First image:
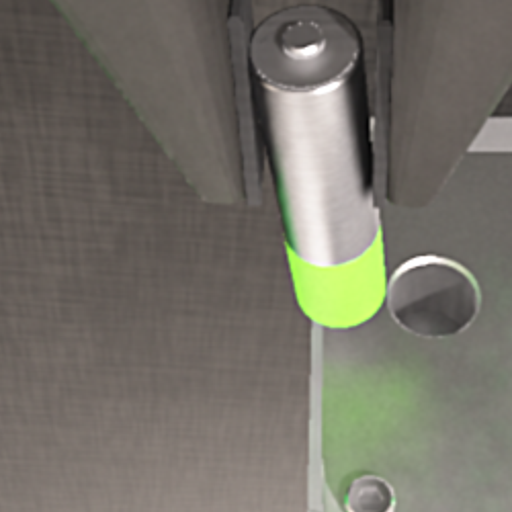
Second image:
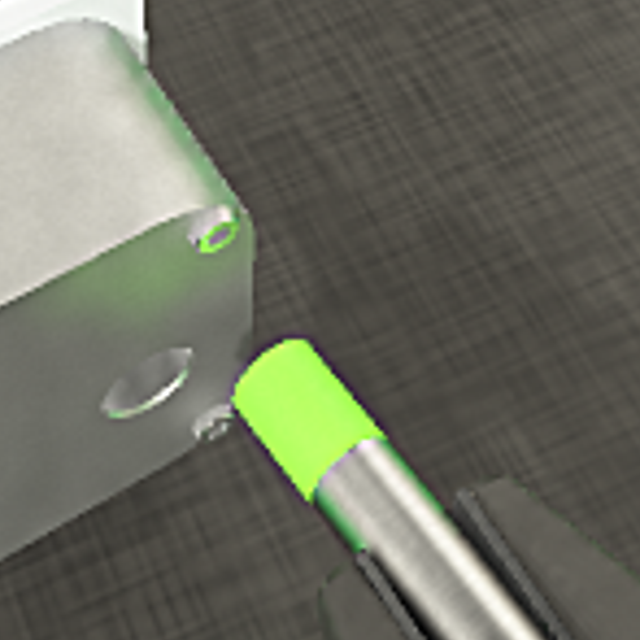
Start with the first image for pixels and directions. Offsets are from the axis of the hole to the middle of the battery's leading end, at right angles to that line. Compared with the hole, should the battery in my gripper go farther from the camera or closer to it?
It should go farther from the camera.
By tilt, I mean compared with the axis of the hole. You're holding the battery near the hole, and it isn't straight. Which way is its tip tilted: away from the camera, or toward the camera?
away
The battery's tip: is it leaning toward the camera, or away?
away
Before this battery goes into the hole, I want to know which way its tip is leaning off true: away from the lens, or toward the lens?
Away from the lens
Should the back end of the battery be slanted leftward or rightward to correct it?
It should be slanted rightward.
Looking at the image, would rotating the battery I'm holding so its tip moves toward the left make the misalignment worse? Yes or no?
No
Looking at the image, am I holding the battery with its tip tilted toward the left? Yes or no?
No
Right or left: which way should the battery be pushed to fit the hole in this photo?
It should be pushed to the right.
